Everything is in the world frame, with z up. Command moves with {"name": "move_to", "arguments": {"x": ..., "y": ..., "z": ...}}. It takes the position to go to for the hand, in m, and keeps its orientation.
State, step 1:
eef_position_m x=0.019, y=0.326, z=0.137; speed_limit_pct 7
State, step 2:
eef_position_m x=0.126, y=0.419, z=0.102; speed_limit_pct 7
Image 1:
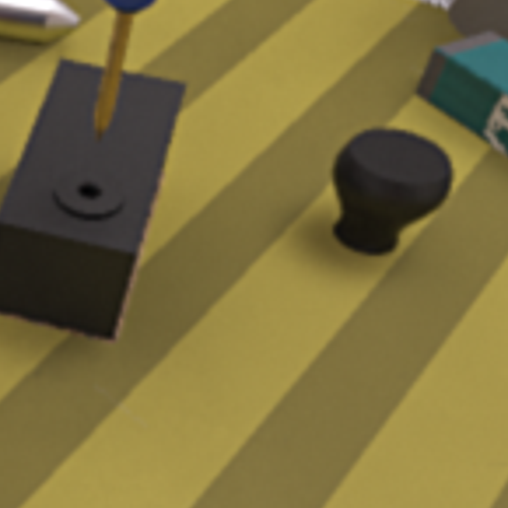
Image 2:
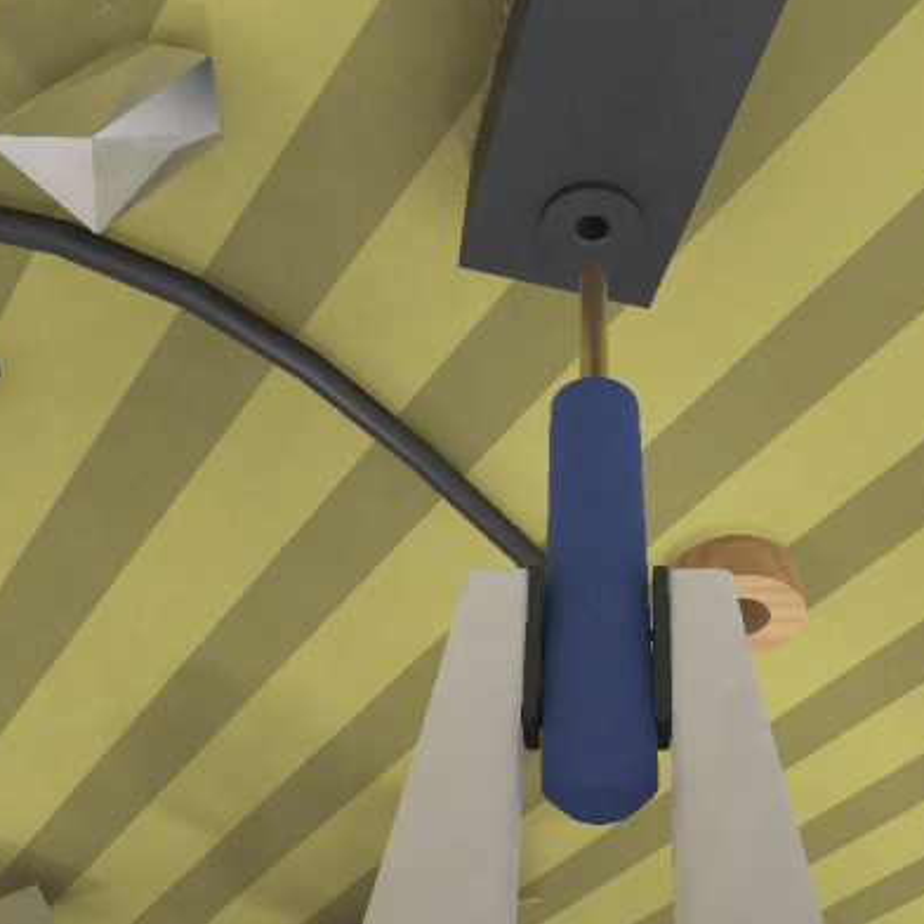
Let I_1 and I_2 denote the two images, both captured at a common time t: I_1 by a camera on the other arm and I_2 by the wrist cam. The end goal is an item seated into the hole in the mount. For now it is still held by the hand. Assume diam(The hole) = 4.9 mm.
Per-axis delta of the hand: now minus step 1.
x=0.107, y=0.093, z=-0.035

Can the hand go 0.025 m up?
{"name": "move_to", "arguments": {"x": 0.126, "y": 0.419, "z": 0.127}}
